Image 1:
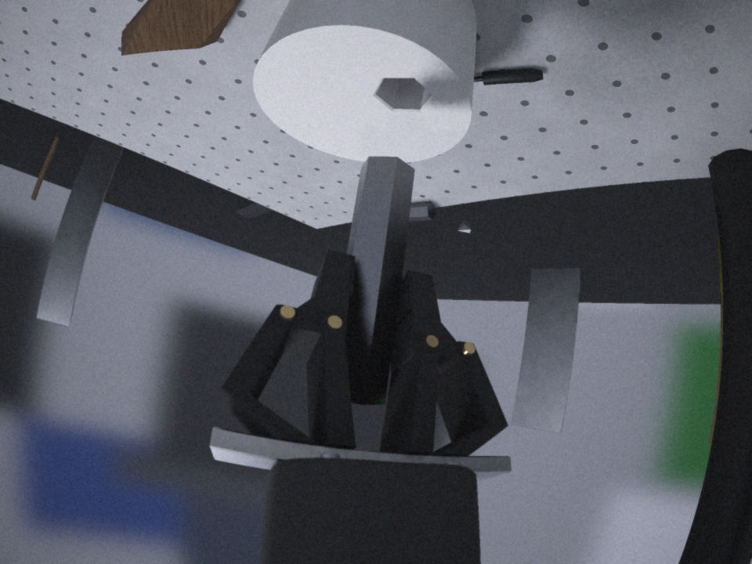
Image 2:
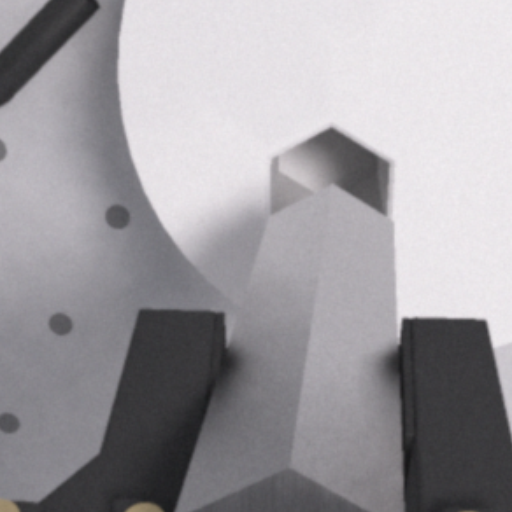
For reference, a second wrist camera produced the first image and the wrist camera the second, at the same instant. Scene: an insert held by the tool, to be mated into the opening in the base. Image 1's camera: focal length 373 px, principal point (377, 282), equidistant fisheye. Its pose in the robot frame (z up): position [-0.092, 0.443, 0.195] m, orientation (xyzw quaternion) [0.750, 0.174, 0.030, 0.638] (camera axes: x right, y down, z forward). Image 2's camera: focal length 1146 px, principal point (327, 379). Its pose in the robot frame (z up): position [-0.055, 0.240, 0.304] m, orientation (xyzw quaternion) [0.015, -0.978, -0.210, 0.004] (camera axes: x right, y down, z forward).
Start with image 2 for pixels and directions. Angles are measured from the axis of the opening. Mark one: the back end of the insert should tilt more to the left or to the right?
right
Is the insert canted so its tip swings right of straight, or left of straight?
Right
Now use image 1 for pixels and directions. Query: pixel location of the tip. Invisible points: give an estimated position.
(387, 168)
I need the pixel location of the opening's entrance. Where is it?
(402, 95)
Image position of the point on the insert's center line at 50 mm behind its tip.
(371, 279)
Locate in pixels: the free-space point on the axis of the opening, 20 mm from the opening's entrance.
(396, 127)
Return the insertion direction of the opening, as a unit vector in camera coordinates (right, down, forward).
[0.18, -0.97, 0.19]
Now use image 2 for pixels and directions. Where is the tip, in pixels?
(330, 253)
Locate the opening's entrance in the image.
(329, 195)
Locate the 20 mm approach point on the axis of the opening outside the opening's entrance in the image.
(329, 223)
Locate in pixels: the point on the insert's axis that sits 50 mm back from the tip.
(314, 371)
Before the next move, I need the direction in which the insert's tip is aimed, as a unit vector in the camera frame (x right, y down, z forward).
[0.04, -0.41, 0.91]
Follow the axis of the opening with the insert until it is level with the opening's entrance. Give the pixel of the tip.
(329, 189)
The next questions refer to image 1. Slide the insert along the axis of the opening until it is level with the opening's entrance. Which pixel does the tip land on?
(401, 96)
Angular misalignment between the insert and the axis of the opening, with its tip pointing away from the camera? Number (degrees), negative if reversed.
-1
